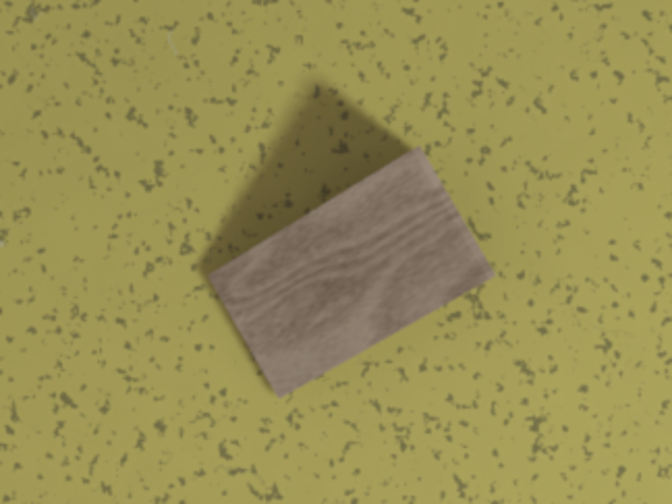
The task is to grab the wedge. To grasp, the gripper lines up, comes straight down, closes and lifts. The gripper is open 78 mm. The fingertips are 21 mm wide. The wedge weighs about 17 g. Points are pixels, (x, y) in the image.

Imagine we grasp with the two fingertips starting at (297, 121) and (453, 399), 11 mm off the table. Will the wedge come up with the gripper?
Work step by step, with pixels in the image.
Way in: clear.
The fingers overlap it by 8 mm from their tips.
Width at the pads: 35 mm
Once gripped, the pads press on it head-on.
Weight: about 17 g
Center of mass: (375, 259), 0 mm horizontally from the middle of where it's gripped
The pads can hold that.
Answer: Yes.
